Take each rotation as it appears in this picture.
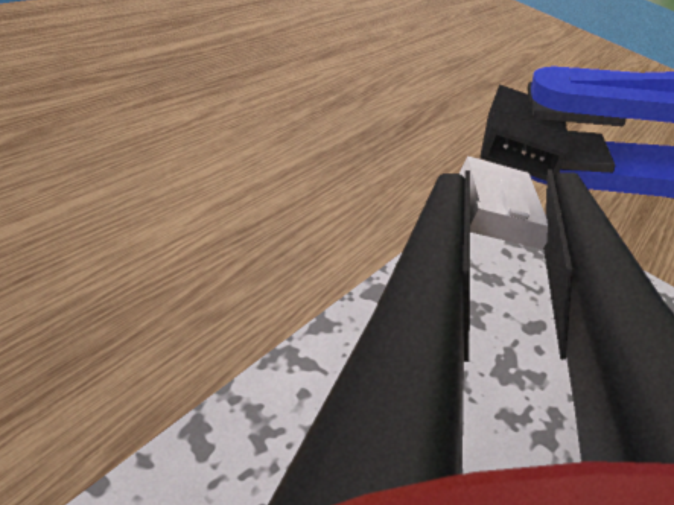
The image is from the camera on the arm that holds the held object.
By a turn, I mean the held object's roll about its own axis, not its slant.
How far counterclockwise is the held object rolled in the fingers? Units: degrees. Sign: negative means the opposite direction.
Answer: -23
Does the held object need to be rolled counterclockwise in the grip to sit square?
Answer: yes
